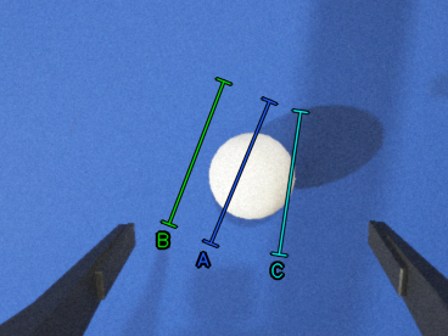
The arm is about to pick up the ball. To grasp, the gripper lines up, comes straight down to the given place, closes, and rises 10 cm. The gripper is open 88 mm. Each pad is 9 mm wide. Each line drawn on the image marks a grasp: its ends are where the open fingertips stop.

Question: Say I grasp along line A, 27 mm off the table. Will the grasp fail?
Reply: No
